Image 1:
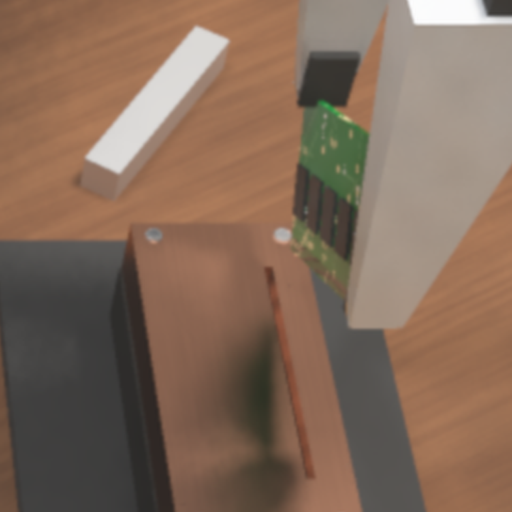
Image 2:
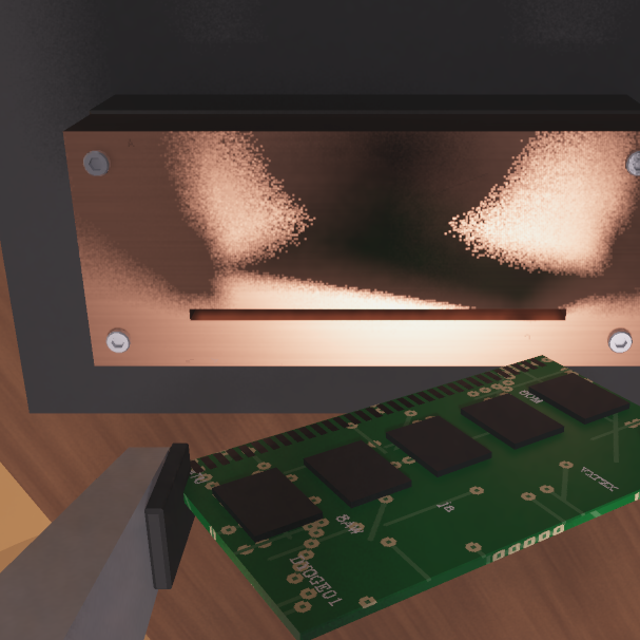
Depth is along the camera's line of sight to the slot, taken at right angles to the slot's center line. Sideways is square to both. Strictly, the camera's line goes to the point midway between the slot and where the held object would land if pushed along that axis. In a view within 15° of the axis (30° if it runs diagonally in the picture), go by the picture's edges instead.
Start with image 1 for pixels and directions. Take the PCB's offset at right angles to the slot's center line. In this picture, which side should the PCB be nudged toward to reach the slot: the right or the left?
It should be nudged toward the left.

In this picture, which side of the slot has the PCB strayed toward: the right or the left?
It has strayed toward the right.

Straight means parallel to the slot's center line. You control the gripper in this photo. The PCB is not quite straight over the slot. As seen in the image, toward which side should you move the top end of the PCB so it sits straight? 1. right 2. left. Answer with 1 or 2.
1

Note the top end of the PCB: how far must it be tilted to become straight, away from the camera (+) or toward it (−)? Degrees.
-31.6°

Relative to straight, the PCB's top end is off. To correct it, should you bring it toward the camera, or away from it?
toward
